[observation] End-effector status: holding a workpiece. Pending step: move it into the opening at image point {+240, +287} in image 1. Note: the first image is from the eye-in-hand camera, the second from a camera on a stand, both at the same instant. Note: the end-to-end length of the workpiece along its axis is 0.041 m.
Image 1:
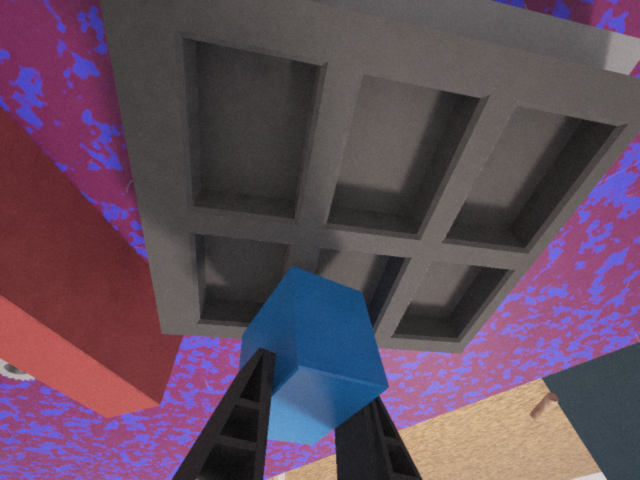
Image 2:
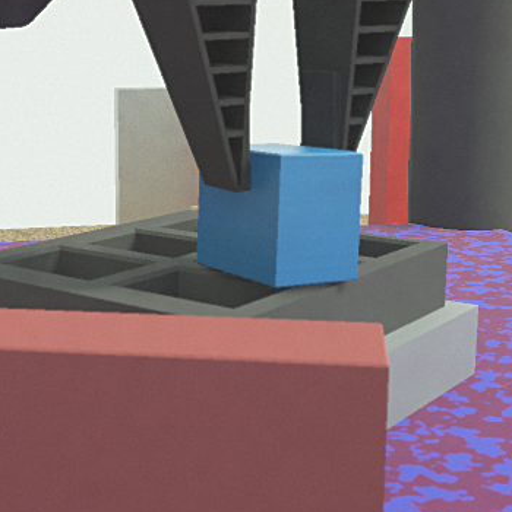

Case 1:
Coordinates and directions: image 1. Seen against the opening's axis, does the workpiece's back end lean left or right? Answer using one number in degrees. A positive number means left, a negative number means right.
-3
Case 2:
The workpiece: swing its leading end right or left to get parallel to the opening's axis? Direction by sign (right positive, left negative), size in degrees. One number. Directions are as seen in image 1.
+3
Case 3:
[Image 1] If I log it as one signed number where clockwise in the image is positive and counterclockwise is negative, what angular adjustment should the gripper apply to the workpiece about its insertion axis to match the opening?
-21°
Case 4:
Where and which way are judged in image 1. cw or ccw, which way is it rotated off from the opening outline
cw
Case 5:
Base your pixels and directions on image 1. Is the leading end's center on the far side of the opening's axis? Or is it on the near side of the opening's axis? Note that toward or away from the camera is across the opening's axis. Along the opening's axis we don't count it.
Far side
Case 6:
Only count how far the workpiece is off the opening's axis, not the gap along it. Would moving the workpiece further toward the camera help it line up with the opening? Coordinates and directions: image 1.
Yes
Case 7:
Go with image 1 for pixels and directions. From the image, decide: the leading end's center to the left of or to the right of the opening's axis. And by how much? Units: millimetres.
Right, 24 mm
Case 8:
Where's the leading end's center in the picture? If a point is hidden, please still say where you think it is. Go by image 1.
(299, 312)
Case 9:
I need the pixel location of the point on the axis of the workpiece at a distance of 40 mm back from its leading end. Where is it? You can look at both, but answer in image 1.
(307, 411)
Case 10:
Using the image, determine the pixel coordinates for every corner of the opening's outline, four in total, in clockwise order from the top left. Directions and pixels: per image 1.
(193, 235), (290, 246), (276, 327), (199, 321)
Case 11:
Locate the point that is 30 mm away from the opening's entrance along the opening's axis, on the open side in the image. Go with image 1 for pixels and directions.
(227, 356)
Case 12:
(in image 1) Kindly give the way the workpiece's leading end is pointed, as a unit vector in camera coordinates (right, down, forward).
[-0.10, -0.63, 0.77]
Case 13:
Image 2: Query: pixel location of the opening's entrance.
(203, 285)
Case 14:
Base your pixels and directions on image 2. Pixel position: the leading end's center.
(274, 271)
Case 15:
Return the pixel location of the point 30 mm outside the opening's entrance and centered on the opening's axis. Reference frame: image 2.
(203, 191)
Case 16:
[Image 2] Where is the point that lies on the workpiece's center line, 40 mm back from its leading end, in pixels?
(279, 149)
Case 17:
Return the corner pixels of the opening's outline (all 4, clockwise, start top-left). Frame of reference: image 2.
(114, 284), (178, 266), (292, 285), (232, 307)
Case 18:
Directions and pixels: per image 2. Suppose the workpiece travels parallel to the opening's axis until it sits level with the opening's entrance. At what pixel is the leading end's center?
(274, 275)
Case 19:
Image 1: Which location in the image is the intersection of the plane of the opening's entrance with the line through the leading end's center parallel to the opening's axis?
(299, 310)
